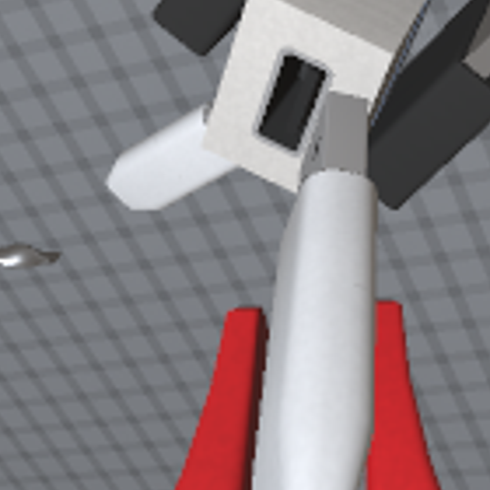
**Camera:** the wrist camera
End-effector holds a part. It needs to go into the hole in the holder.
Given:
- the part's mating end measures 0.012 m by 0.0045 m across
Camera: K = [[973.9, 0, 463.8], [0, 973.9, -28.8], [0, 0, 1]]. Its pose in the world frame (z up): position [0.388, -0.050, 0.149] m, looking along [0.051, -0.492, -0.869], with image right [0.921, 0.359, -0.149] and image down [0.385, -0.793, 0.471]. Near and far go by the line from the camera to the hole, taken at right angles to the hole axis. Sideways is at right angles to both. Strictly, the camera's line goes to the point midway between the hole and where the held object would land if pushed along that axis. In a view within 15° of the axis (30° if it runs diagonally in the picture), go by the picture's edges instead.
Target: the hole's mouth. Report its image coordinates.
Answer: (291, 103)
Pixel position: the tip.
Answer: (333, 132)
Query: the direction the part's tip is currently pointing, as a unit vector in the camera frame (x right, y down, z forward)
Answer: [-0.06, -0.57, 0.82]
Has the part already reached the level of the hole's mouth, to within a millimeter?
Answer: yes
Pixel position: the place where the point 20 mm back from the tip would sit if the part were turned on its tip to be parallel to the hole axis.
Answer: (256, 260)
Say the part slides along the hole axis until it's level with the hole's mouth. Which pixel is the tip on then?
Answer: (336, 127)
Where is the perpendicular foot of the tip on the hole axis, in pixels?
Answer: (288, 108)
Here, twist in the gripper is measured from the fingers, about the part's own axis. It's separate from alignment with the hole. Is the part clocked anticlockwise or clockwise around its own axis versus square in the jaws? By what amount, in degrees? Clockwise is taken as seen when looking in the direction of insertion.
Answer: 20° clockwise
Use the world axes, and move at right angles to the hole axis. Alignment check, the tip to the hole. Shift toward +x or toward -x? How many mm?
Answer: 5.6 mm -x
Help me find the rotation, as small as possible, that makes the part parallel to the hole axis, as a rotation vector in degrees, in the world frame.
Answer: [-1, -19, 0]
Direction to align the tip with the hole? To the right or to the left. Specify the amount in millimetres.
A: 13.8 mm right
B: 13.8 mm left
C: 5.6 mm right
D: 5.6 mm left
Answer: D
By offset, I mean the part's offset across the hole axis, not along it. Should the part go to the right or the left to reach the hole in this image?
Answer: The left
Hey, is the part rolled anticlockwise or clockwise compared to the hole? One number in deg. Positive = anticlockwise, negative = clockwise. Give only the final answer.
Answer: 1
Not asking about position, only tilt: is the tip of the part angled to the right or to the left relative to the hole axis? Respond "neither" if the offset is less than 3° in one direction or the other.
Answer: left
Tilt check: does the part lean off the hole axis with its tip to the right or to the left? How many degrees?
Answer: 19° left
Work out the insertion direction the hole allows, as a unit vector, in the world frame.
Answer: [0.09, 0.01, -1.00]
